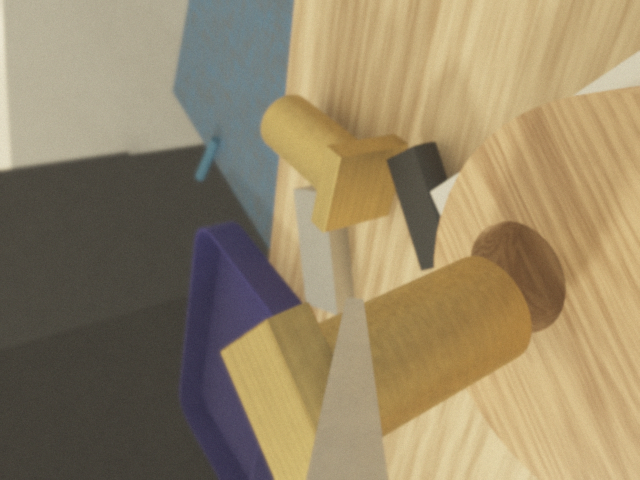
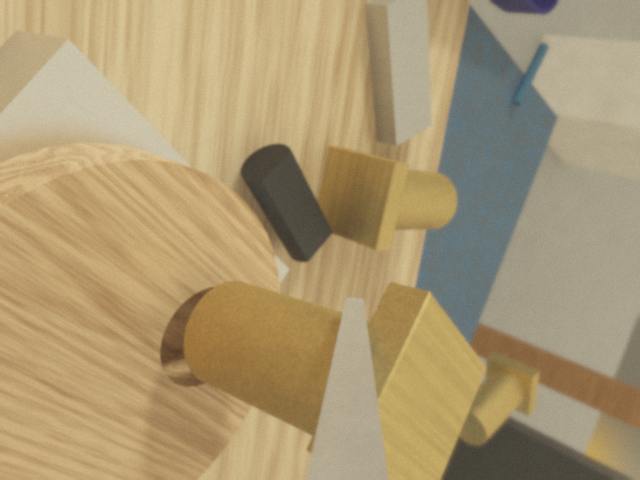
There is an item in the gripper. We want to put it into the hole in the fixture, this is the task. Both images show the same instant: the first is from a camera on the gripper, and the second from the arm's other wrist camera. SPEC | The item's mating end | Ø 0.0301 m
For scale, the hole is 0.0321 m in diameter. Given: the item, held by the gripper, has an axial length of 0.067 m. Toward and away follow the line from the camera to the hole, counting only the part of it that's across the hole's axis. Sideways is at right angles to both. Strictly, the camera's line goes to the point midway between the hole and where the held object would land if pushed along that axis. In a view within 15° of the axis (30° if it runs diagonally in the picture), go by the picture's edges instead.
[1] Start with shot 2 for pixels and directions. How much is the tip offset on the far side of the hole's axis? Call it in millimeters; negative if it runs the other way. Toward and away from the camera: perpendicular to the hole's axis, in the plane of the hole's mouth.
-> -4.7
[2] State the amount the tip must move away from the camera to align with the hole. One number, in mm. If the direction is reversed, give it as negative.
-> +4.7
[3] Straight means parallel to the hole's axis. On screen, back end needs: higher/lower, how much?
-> Lower, 6.4°
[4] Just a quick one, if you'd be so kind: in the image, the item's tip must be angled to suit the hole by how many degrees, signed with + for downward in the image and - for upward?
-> -6.4°
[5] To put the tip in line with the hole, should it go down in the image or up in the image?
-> down
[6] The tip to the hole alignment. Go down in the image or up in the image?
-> down
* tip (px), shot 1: [486, 308]
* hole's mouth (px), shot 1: [514, 277]
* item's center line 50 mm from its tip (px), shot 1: [336, 386]
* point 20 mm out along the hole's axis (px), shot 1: [465, 296]
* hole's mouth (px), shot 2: [206, 337]
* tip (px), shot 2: [227, 332]
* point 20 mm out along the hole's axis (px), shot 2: [249, 364]
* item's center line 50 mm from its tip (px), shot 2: [366, 387]
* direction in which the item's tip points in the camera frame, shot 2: [-0.75, -0.15, 0.65]
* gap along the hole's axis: 10.7 mm
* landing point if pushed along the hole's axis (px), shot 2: [204, 318]
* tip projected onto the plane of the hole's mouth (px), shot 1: [511, 297]
